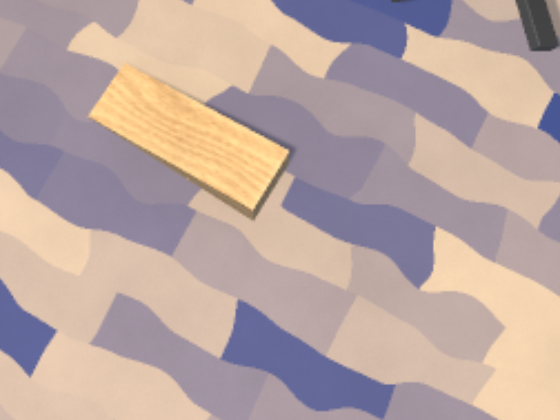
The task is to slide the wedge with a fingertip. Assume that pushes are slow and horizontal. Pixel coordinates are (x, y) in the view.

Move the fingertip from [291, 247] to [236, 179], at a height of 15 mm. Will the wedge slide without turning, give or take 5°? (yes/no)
yes
